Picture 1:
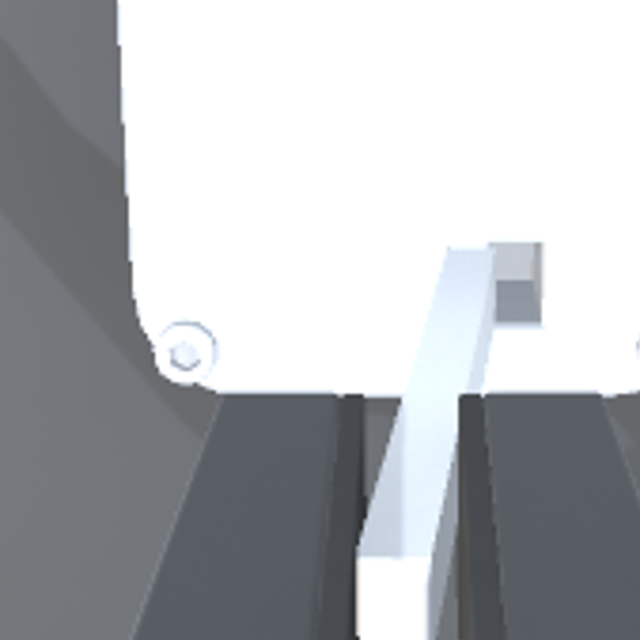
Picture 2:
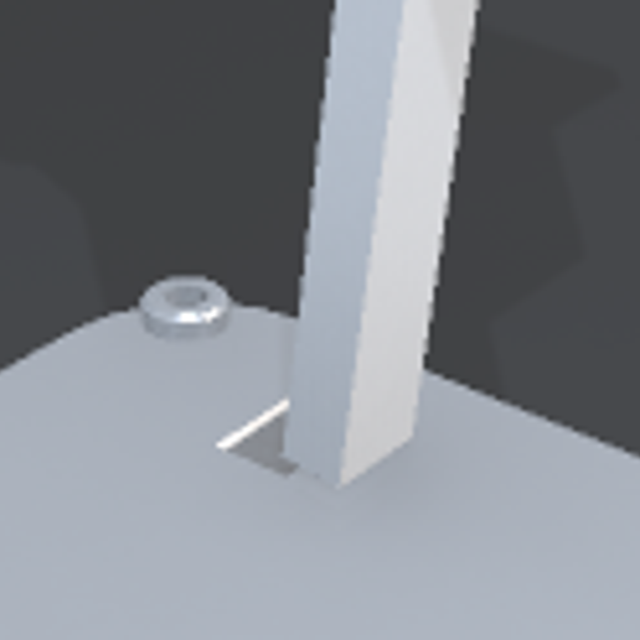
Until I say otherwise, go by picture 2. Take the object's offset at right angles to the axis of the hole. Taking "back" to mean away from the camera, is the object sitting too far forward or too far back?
too far forward
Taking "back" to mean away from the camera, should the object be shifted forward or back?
back
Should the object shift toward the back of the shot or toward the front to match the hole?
Toward the back
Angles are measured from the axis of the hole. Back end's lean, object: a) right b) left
a
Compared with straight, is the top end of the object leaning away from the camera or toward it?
Toward
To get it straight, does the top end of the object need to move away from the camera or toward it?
Away
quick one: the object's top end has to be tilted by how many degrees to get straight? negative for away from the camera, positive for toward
-3°
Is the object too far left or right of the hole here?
right
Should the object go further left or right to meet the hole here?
left
